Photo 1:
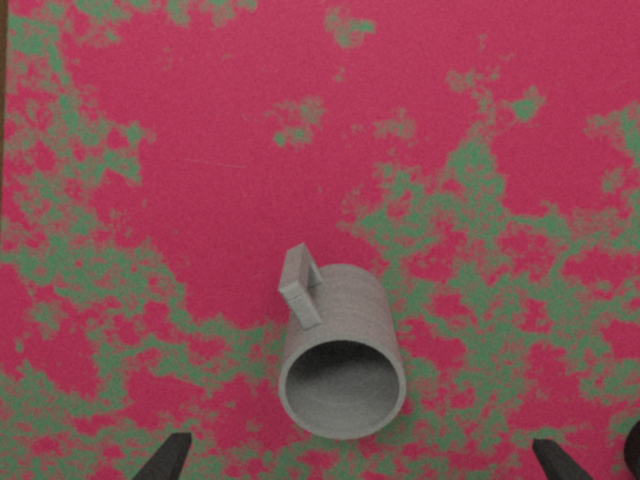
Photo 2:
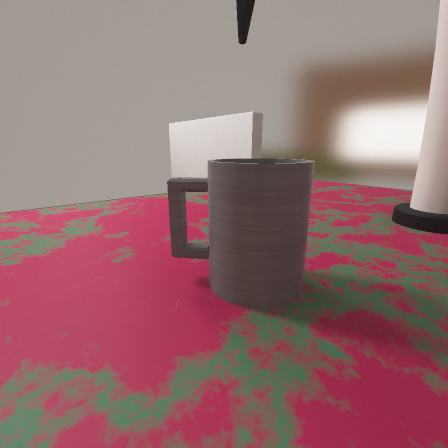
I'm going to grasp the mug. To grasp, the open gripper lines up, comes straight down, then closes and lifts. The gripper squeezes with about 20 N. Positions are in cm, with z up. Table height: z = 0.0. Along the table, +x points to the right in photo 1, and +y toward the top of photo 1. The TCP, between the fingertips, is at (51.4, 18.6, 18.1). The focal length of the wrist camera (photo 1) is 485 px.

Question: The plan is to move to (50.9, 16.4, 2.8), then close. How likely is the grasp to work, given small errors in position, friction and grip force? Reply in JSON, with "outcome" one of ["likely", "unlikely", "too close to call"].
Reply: {"outcome": "likely"}
